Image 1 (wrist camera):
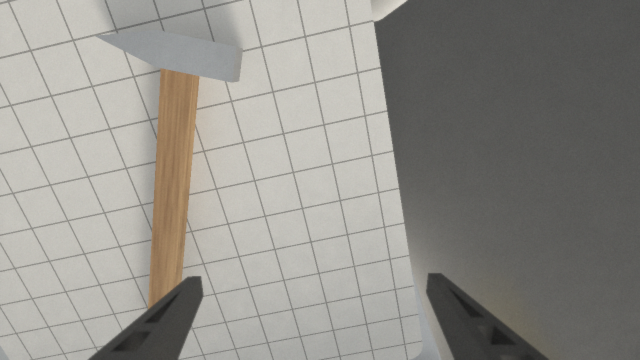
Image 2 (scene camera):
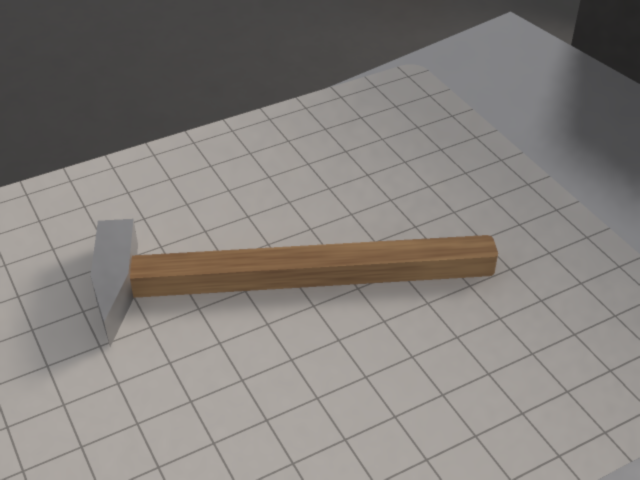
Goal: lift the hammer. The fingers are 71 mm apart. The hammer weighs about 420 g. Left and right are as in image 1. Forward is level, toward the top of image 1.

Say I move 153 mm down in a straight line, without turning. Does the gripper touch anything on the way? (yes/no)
no
